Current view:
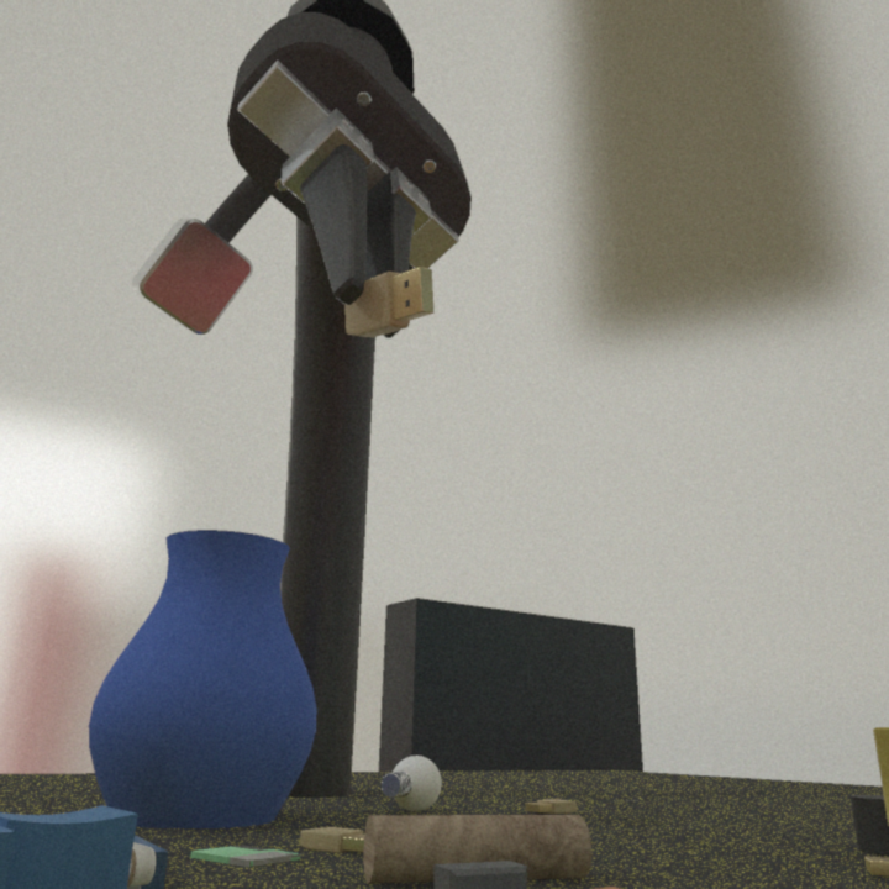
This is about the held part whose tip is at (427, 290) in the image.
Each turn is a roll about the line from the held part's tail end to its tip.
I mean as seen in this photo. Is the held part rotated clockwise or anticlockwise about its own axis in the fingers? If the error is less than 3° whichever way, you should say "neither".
Anticlockwise
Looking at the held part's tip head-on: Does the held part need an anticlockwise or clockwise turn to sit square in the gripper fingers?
Clockwise
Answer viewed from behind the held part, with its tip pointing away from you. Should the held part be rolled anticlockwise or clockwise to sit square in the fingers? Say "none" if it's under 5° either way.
Anticlockwise
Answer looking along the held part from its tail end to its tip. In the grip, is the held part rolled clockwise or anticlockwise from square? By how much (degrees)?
30° clockwise
